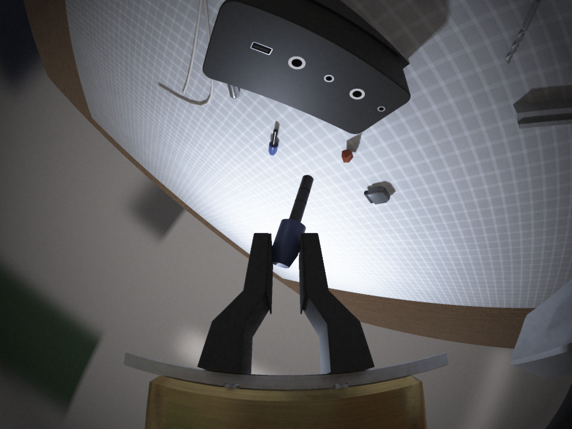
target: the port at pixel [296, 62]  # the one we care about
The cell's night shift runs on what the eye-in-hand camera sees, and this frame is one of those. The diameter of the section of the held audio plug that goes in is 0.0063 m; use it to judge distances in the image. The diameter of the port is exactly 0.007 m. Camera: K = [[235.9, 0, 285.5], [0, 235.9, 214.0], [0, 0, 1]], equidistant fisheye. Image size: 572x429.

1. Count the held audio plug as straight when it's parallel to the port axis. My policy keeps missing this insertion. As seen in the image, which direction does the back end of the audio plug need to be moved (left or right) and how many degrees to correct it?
Right, 10.6 degrees

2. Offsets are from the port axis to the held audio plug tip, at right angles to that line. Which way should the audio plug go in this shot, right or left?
It should go left.

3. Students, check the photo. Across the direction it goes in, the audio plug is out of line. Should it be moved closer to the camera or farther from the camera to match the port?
Closer

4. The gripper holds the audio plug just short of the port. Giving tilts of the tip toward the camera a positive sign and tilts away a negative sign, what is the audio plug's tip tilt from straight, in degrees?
-9.0°

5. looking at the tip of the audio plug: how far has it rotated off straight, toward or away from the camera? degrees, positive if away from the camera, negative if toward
+9.0°
